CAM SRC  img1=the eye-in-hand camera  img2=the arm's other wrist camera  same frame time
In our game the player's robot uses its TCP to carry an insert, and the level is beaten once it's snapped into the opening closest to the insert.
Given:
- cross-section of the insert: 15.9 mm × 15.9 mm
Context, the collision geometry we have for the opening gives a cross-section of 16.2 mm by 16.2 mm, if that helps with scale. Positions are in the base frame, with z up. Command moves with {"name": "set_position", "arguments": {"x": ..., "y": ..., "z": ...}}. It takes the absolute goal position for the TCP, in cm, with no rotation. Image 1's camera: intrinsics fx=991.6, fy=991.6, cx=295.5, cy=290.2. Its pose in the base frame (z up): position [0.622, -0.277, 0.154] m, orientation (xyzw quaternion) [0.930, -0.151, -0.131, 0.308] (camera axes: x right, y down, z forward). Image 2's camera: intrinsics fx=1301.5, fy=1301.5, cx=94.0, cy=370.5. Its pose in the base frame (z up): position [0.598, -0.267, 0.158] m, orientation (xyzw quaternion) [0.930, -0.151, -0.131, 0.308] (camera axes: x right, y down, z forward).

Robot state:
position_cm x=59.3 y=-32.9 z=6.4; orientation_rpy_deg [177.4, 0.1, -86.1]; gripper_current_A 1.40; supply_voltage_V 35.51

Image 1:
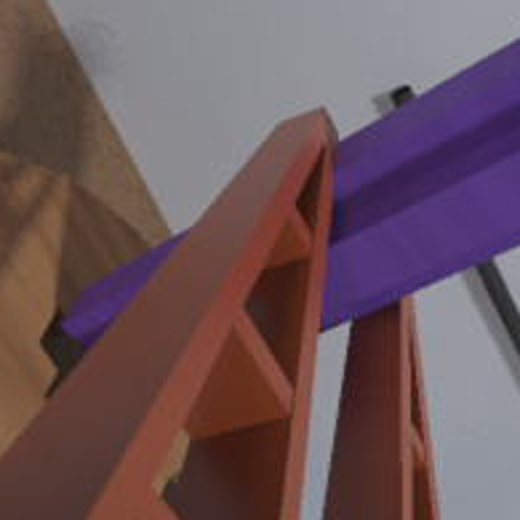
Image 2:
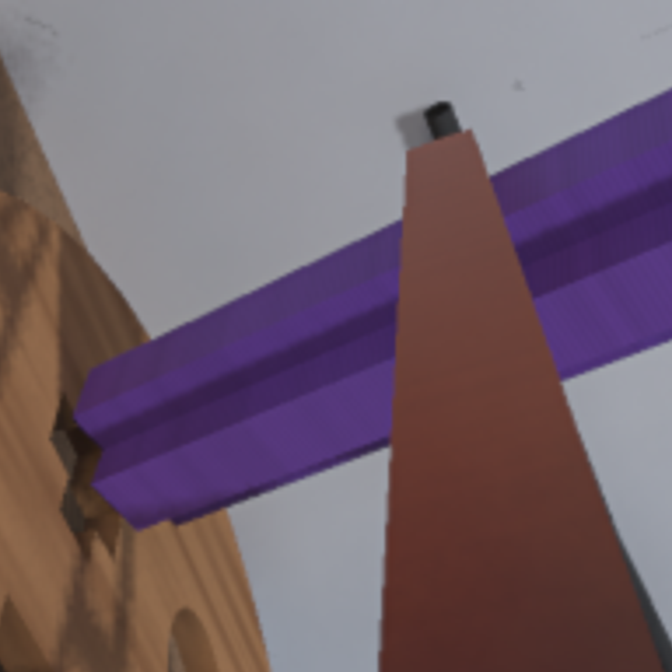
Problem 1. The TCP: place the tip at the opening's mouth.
{"name": "set_position", "arguments": {"x": 59.0, "y": -32.9, "z": 6.7}}
